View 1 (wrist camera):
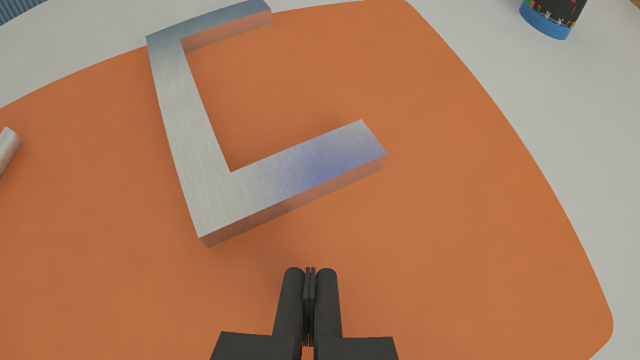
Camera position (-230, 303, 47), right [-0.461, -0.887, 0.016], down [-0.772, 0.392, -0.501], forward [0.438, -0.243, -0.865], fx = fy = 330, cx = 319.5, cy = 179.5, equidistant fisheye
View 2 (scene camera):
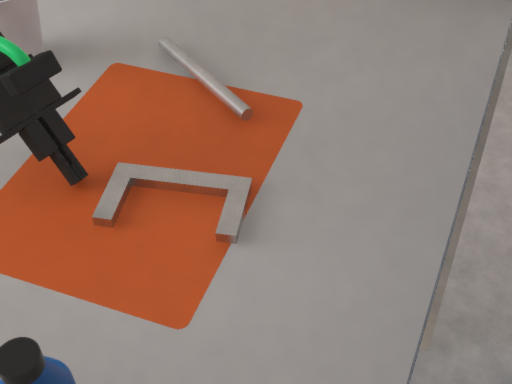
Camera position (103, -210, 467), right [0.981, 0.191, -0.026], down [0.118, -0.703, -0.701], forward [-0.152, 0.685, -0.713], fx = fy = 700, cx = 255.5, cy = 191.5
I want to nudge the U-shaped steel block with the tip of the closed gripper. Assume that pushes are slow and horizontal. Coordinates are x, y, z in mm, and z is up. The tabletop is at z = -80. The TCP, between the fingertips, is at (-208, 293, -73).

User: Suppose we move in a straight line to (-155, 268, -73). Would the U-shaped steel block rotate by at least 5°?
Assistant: Yes
